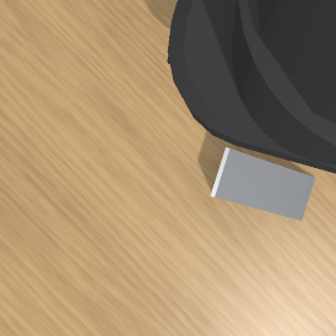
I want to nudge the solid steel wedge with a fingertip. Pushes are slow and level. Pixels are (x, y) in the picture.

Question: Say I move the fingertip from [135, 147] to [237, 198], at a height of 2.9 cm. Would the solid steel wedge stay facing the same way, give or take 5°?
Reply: No.
